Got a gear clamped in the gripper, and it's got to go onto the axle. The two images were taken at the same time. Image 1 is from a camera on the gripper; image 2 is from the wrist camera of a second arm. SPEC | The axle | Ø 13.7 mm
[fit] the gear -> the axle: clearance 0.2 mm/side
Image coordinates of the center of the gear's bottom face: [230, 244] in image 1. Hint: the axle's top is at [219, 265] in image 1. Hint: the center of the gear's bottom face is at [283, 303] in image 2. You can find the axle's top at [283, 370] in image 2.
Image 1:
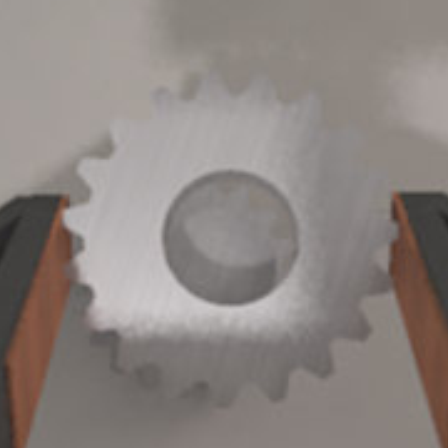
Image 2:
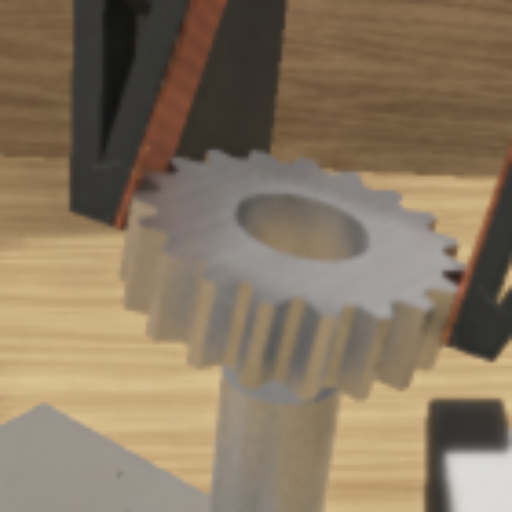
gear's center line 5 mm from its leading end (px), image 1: [230, 240]
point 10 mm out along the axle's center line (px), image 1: [228, 260]
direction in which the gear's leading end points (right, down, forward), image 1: [-0.01, 0.10, 0.99]
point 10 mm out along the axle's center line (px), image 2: [292, 291]
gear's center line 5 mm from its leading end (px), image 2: [293, 263]
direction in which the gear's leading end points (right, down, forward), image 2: [-0.25, 0.83, 0.50]
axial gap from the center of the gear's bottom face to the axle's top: 9.3 mm
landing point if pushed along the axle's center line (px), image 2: [275, 377]
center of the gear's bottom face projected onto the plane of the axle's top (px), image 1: [221, 250]

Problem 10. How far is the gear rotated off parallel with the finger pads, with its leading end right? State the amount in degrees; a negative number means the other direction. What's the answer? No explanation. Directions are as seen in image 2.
0

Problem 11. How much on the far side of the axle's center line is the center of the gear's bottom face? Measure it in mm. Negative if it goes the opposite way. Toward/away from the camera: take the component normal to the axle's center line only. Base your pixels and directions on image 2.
-1.7

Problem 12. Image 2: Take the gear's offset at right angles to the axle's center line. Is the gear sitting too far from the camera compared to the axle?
No

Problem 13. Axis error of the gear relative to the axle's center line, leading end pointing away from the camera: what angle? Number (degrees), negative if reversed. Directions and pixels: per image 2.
1

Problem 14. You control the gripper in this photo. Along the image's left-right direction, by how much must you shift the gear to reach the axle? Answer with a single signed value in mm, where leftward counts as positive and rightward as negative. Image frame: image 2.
-0.8 mm

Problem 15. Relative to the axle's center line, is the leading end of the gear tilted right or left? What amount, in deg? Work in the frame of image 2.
left, 7 degrees

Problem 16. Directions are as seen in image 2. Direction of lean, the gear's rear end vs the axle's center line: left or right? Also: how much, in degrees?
right, 7 degrees
